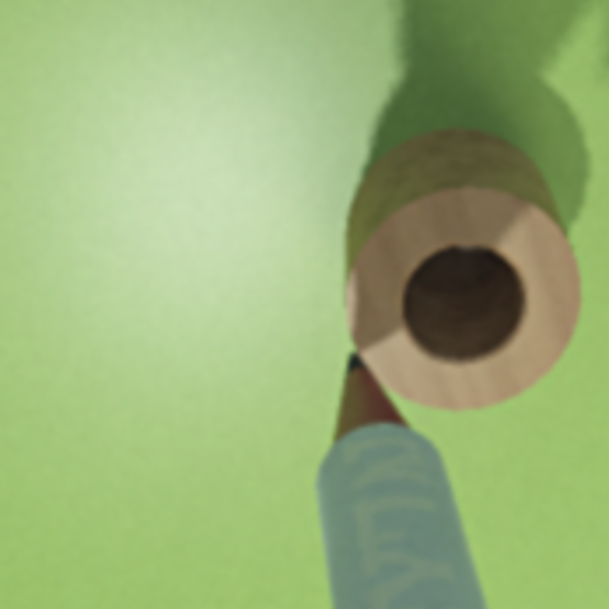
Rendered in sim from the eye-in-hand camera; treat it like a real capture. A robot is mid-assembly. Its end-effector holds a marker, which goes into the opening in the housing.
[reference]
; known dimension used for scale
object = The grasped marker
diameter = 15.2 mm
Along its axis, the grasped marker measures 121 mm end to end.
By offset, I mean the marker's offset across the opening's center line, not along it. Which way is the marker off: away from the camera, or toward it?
away

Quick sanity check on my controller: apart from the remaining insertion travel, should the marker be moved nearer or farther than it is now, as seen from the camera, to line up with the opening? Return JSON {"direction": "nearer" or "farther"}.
{"direction": "nearer"}

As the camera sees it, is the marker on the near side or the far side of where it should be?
the far side

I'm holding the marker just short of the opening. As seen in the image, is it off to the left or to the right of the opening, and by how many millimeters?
To the left, 15.2 mm

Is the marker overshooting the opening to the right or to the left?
left

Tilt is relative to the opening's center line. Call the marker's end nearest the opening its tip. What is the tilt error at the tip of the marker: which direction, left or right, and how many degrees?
Left, 5°

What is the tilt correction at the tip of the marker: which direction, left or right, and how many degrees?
Right, 5°
